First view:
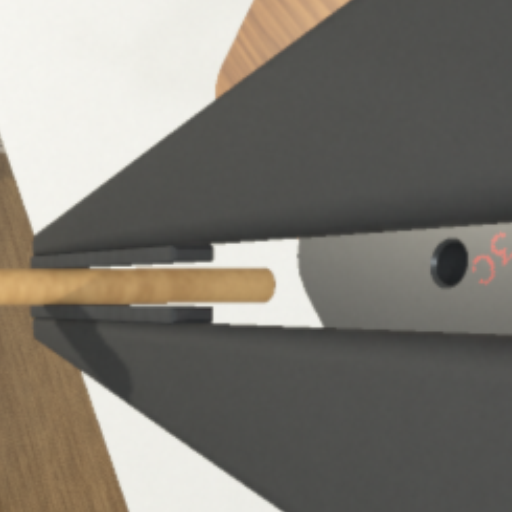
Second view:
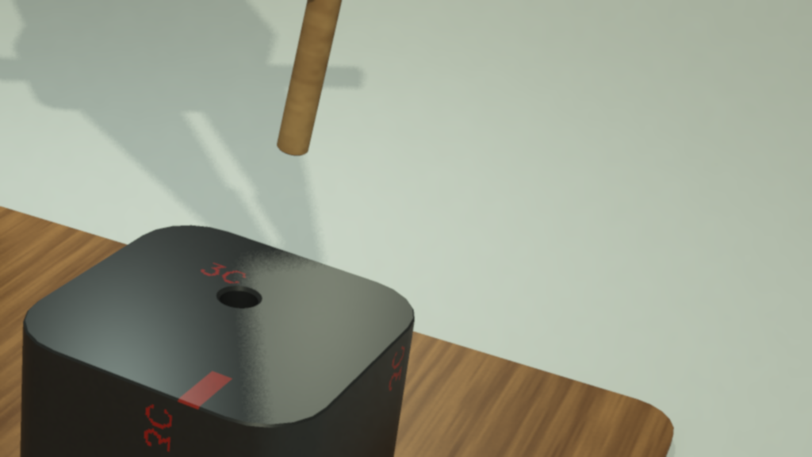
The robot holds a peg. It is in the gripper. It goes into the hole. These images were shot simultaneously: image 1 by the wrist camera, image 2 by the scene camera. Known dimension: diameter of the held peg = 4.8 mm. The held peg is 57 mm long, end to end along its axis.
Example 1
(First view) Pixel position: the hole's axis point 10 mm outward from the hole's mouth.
(390, 258)

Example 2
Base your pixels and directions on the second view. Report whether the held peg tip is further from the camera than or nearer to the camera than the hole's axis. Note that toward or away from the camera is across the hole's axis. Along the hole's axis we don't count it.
Nearer

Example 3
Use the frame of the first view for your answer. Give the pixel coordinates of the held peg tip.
(267, 285)

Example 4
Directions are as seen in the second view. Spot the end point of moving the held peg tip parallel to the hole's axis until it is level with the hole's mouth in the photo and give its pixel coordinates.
(275, 306)

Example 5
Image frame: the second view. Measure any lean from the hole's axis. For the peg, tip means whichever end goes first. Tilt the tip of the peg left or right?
Right

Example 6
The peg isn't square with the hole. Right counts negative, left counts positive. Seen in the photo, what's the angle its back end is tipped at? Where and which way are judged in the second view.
-5.5°

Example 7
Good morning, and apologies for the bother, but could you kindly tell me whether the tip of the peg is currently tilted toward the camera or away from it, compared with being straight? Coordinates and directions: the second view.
Away

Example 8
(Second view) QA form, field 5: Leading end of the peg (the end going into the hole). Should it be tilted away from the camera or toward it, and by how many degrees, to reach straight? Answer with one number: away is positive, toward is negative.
-3.7°

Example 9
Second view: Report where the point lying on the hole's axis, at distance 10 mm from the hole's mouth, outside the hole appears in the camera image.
(244, 240)

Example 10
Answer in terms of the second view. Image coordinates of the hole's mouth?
(239, 296)

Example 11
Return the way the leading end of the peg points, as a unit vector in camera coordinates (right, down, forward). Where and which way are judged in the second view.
[-0.23, 0.85, 0.48]

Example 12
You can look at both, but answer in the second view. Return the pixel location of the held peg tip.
(292, 148)

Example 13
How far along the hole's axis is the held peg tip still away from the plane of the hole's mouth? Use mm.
26.8 mm

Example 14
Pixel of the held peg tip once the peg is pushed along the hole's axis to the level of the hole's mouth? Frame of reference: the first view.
(426, 297)

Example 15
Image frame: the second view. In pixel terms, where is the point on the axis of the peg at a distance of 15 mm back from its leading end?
(312, 57)

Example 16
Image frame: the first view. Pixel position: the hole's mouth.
(448, 263)

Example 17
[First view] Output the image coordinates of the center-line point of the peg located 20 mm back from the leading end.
(131, 286)
